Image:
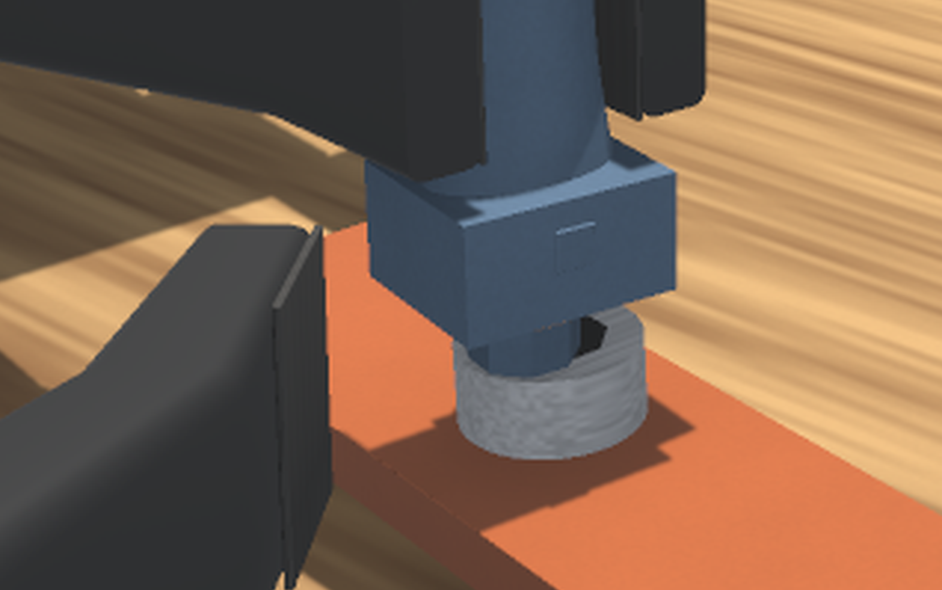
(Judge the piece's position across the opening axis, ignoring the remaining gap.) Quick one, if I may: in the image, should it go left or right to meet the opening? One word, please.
right
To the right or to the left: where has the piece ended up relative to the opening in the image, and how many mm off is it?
To the left, 3 mm
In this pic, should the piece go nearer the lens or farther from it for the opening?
Farther
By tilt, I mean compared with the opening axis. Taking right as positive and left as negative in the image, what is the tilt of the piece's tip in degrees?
-2°
